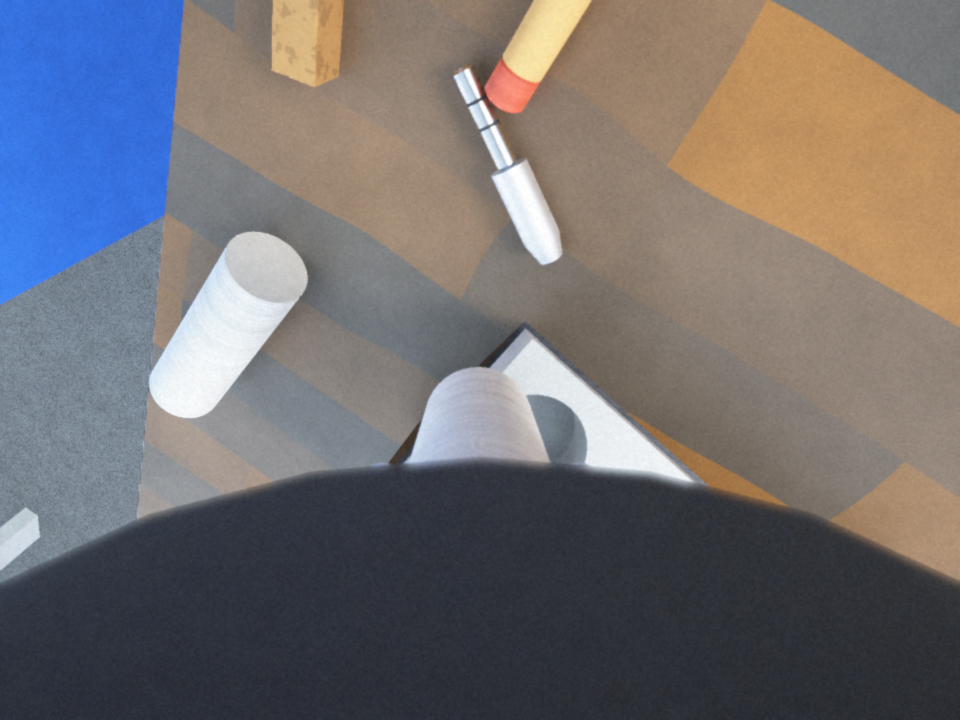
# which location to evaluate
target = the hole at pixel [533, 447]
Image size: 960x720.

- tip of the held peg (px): [478, 419]
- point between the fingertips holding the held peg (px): [480, 511]
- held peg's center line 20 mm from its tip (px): [478, 437]
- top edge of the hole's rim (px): [534, 394]
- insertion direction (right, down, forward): [0.00, -0.13, 0.99]
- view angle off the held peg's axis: 14°
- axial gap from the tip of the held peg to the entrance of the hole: 6.5 mm
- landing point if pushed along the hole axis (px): [478, 415]
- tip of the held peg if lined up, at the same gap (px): [535, 452]
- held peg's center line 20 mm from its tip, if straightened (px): [477, 436]
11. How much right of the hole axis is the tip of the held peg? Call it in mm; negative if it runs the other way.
-16.7
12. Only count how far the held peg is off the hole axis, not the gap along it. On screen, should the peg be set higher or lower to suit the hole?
lower
